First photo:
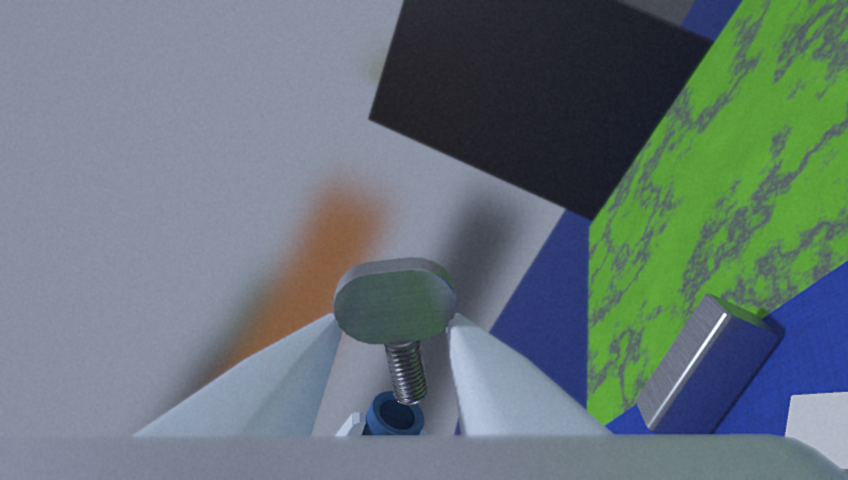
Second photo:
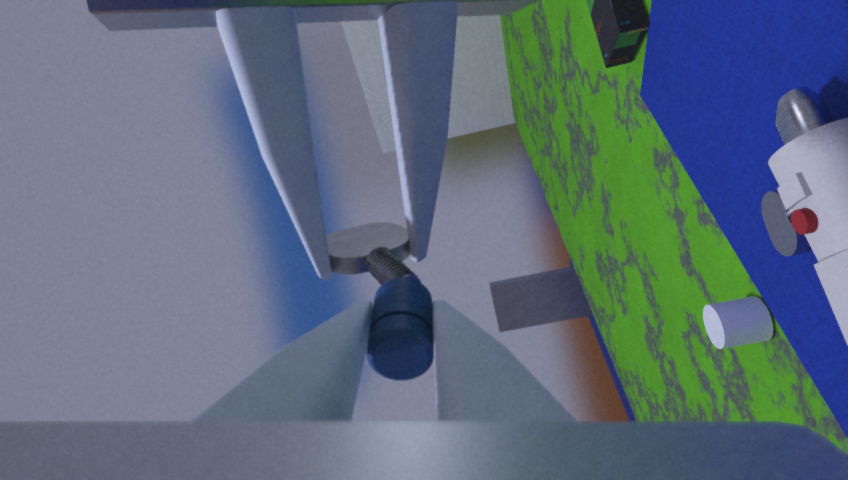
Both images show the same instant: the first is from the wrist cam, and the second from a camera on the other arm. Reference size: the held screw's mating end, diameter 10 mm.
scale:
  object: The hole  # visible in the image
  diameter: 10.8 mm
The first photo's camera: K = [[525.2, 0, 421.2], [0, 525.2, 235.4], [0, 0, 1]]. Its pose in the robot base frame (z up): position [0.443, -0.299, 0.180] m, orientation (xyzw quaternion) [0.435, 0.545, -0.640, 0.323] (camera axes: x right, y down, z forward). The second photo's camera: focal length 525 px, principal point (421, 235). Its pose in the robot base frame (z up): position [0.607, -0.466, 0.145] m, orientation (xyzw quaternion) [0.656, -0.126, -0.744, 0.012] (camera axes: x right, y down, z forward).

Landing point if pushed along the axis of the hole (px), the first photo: (402, 410)
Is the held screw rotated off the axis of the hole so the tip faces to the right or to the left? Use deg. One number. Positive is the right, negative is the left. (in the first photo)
27.3
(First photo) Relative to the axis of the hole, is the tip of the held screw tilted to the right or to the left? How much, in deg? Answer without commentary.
27.3 deg right
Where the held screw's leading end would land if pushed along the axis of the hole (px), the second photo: (407, 304)
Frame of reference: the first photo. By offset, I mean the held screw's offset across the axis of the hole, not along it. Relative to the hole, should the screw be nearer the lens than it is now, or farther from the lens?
Nearer
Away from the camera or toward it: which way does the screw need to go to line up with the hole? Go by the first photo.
toward
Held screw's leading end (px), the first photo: (411, 393)
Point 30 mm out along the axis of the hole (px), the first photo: (438, 334)
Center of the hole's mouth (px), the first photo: (398, 412)
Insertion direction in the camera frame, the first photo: [-0.37, 0.83, 0.43]
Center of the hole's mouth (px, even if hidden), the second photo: (403, 301)
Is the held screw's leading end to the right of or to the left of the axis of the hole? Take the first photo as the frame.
Right
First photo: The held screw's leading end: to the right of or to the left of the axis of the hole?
Right
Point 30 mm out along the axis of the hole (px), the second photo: (406, 249)
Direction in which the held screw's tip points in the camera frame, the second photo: [0.48, 0.39, -0.79]
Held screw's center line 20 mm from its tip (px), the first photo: (401, 337)
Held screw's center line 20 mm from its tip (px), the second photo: (379, 260)
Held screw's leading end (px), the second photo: (407, 290)
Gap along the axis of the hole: 7 mm
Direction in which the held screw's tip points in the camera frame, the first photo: [0.12, 0.89, 0.44]
